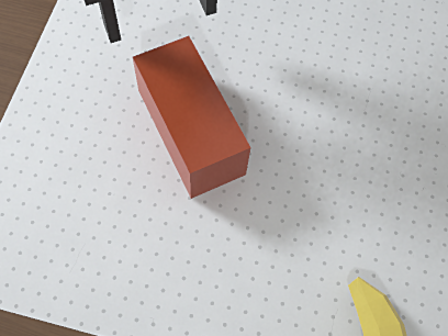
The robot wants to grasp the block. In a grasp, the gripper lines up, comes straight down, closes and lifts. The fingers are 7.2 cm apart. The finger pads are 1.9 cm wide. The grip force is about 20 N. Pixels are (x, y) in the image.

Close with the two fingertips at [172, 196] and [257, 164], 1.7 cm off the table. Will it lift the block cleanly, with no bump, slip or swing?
Yes.
